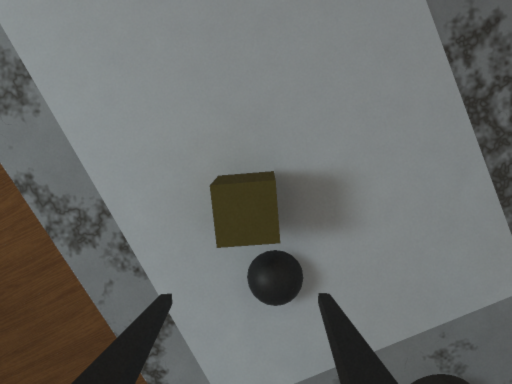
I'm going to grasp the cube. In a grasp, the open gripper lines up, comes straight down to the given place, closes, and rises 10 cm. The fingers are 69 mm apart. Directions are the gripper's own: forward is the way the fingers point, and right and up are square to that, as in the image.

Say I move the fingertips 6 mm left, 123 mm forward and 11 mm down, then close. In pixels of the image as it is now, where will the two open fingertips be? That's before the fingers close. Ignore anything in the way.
[204, 236] and [287, 236]

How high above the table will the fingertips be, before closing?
33 mm

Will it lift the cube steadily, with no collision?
Yes.
